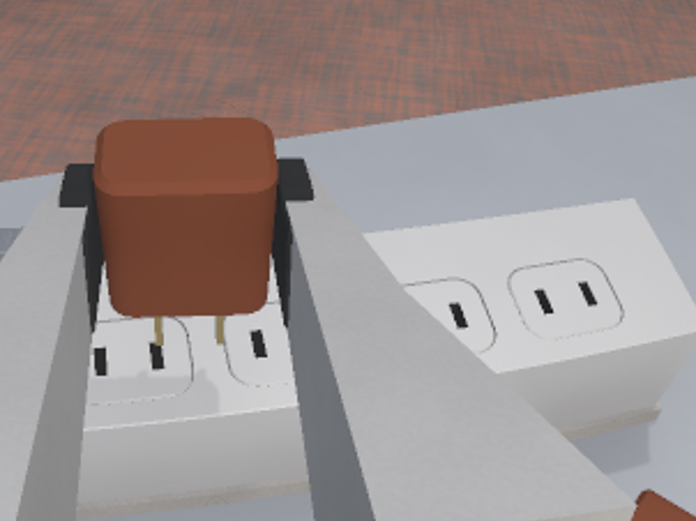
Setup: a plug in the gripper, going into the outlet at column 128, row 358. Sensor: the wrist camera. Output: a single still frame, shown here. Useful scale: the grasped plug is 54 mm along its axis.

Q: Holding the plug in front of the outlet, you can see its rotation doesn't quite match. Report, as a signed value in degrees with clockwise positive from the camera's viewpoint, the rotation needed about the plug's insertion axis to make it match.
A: -6 degrees
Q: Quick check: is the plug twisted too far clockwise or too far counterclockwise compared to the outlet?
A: clockwise
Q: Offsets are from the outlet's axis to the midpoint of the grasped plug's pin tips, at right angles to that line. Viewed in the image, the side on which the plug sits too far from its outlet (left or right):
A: Right
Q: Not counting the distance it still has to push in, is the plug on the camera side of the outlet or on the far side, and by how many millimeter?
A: On the camera side, 2 mm.
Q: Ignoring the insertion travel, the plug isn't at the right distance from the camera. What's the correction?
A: Move it farther from the camera.
